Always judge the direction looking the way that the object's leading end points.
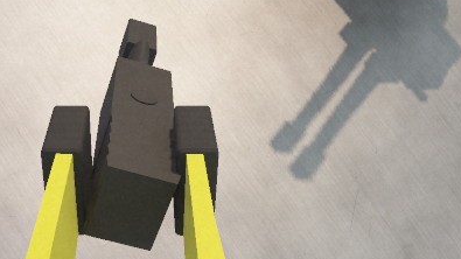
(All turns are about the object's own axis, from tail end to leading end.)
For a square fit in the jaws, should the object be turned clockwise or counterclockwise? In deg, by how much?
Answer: counterclockwise, 17°
